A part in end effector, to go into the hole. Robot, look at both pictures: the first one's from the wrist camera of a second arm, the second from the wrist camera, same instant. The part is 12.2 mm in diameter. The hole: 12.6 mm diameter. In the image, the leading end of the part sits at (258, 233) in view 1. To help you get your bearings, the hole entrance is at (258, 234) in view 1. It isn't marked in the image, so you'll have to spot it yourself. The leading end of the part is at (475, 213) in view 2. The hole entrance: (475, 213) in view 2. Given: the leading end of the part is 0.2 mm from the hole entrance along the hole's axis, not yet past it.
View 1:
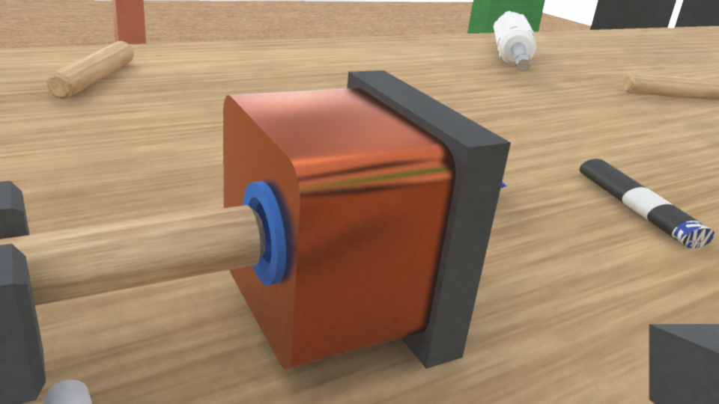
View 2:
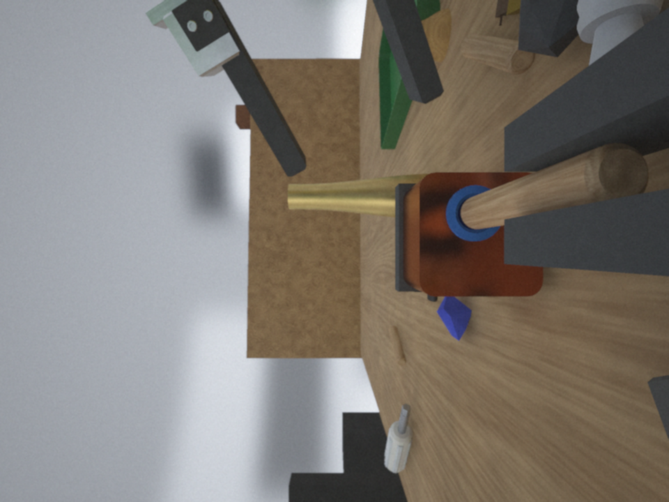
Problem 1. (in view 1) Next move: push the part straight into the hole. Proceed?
Yes. It's lined up and straight, so push it straight in.
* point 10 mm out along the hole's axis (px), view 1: (209, 242)
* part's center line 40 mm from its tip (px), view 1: (36, 269)
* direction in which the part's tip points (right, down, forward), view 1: [0.89, -0.13, 0.45]
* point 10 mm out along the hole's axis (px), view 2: (486, 210)
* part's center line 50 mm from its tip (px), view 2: (559, 190)
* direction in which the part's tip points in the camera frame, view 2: [0.00, 0.00, 1.00]
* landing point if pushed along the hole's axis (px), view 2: (475, 213)
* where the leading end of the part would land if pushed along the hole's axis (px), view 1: (258, 233)

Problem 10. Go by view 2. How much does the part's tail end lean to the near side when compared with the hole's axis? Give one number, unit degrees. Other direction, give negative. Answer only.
0
